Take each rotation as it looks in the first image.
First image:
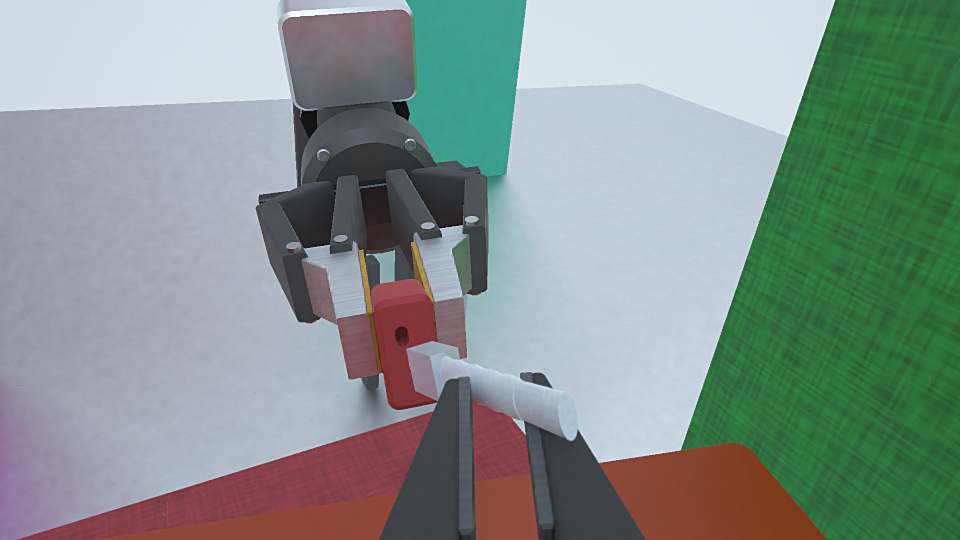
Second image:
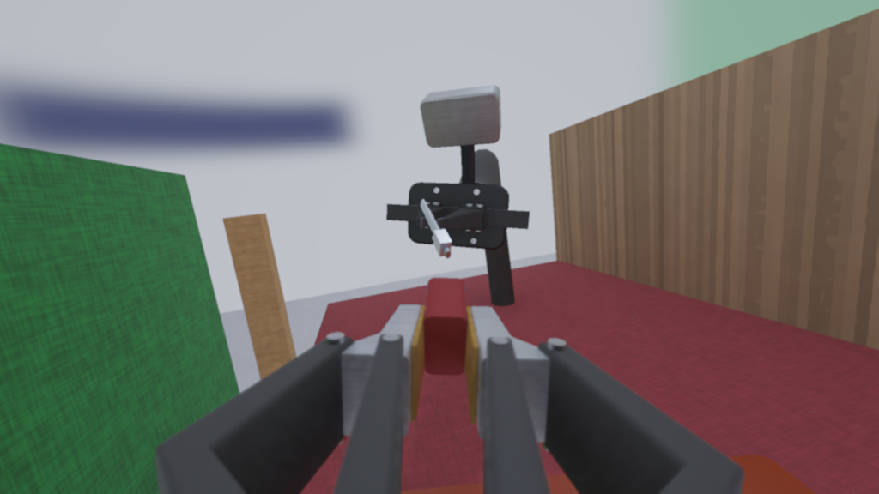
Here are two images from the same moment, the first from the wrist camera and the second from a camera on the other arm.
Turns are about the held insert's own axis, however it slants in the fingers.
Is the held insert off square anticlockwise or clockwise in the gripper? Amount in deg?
7.7° anticlockwise
